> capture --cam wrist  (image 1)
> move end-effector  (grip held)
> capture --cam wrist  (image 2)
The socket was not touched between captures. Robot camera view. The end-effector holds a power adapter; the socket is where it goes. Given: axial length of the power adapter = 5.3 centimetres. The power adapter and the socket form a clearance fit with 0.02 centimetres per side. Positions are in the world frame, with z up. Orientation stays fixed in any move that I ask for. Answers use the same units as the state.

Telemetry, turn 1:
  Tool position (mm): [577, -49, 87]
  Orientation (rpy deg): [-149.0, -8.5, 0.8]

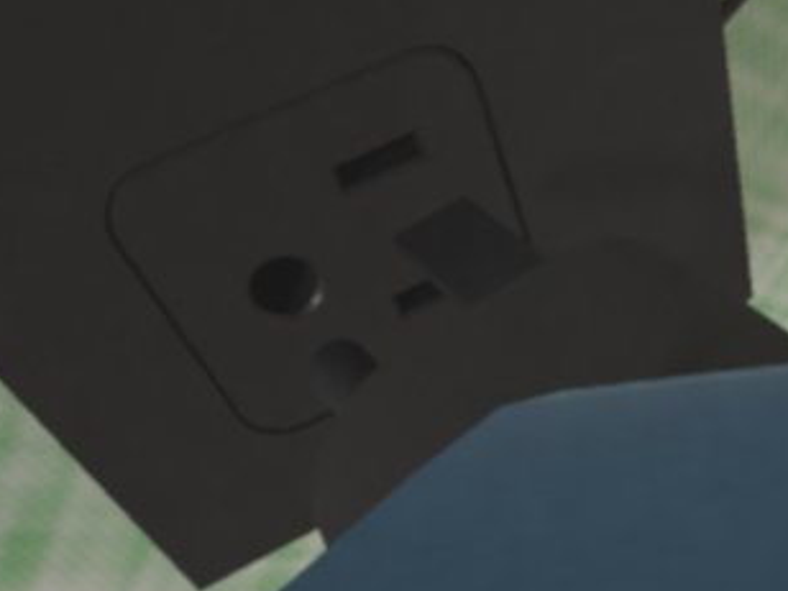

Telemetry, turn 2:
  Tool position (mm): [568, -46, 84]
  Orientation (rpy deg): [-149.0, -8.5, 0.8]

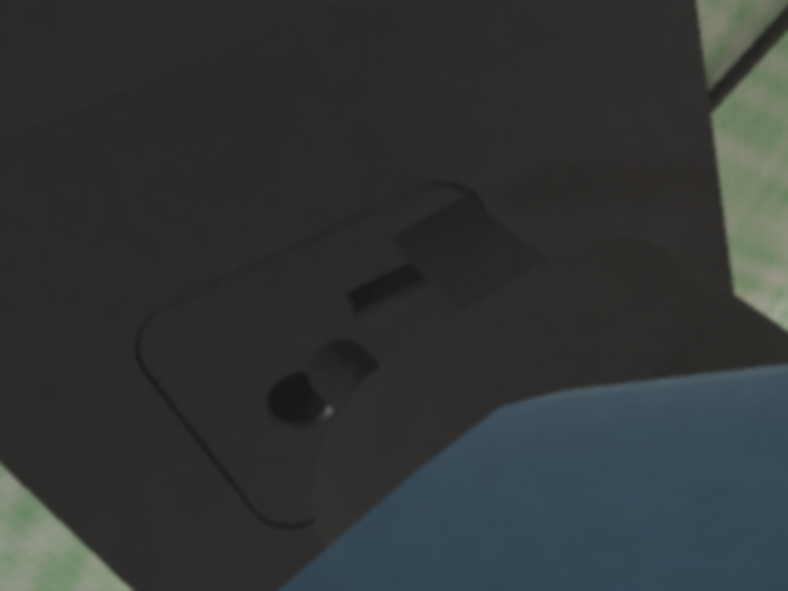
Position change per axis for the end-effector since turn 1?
[-9, 3, -3]

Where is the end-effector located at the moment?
[568, -46, 84]
